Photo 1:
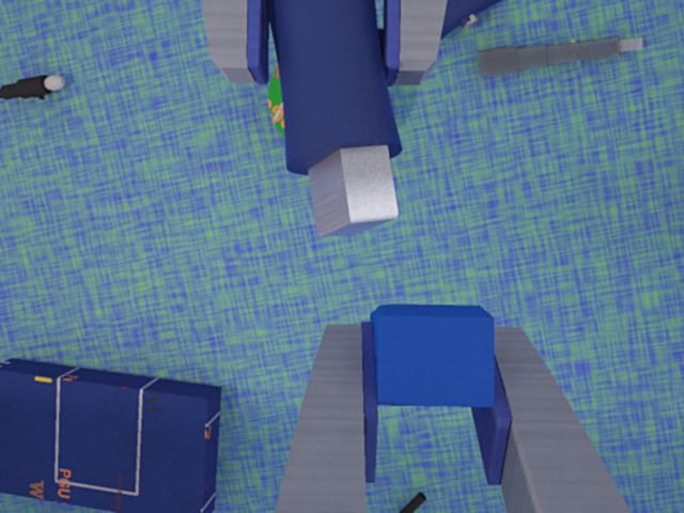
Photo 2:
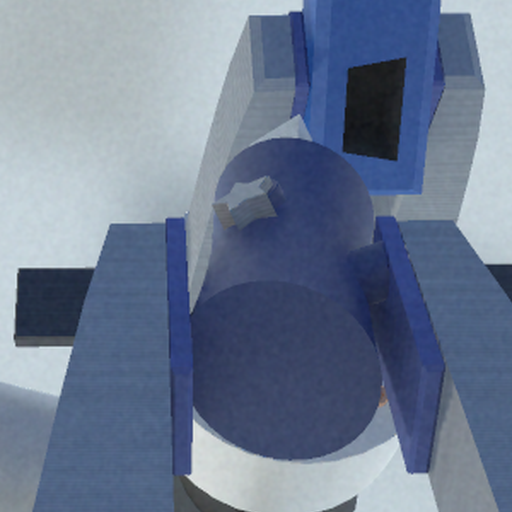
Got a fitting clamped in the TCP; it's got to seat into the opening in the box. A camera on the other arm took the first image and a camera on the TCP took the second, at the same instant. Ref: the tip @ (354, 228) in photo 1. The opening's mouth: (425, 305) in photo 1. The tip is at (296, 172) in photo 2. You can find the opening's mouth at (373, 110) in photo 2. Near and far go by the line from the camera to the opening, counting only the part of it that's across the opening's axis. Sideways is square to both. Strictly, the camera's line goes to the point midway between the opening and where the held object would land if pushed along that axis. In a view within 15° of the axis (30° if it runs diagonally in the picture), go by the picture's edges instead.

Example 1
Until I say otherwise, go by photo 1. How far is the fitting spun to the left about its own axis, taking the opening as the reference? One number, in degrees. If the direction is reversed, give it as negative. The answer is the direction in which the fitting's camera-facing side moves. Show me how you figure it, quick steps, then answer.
Across its tip, its midline runs from (334, 230) to (374, 227)
Matched to the opening, that would run from (332, 232) to (376, 225)
So it's rolled about 26° to the right
=> -26
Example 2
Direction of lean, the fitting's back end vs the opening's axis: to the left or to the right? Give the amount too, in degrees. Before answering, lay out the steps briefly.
Tip at (354, 228)
30 mm back along its center line: (330, 66)
If it were straight, that would be at (356, 63)
The difference has a component of 26.7 px to the left
At about 5.52 px/mm, that's 26.7 / 5.52 = 4.8 mm
Its back end leans asin(4.8 / 30) = 9° that way, so its tip points to the right
=> 9° left
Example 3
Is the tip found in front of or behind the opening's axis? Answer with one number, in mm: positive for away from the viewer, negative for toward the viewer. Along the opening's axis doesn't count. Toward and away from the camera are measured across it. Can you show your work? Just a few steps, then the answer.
Photo 1: tip at (354, 228), opening at (425, 305)
Photo 2: tip at (296, 172), opening at (373, 110)
Let g be the gap along the axis, d the offset away from photo 1's camera, and s the offset to the right in photo 1
s ≈ -12.8 mm
In photo 1 it looks 13.3 mm out along the axis: 1.0 g - 0.01 d = 13.3
In photo 2 it looks 3.8 mm out along the axis: 0.45 g - 0.78 d + 0.44 s = 3.8
Solving: g = 13.3 mm, d = -4.4 mm
=> -4.4
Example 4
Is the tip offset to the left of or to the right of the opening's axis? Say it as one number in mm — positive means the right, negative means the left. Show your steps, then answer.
Tip at (354, 228), opening at (425, 305)
Gap along the axis ≈ 13.3 mm
Pushed straight in, it lands at (353, 303)
Its miss has a component of 71.8 px to the left
Scale that way ≈ 5.62 px/mm
Offset = 71.8 / 5.62 = 12.8 mm
=> -12.8
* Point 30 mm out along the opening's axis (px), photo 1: (426, 141)
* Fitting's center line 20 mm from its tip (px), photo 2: (290, 241)
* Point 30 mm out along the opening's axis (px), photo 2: (416, 206)
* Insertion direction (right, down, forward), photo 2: [0.01, -0.41, 0.91]
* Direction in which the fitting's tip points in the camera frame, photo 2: [0.17, -0.39, 0.91]
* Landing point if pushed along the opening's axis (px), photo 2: (286, 133)
